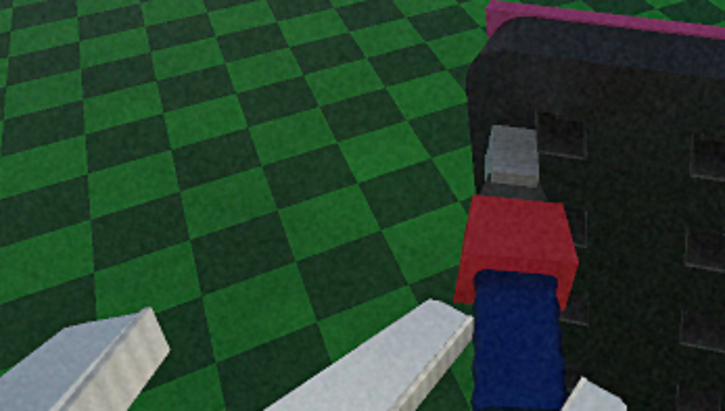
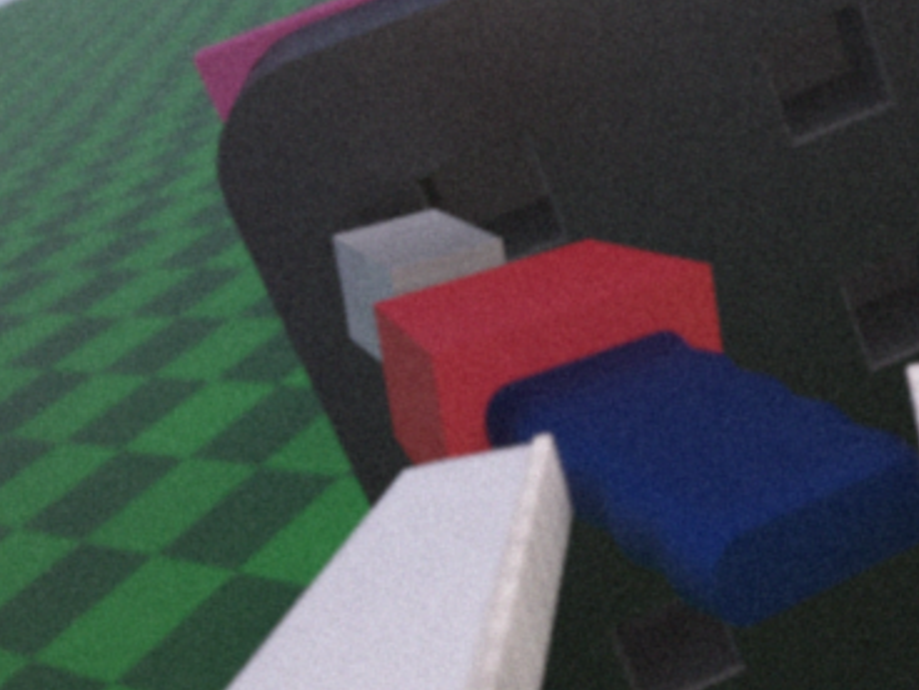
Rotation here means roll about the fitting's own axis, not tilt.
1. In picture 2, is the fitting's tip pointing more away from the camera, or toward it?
Away
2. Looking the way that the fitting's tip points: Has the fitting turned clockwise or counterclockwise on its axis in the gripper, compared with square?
Clockwise
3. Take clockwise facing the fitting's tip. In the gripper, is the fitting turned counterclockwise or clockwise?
Counterclockwise
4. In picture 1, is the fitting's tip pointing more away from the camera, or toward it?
Away
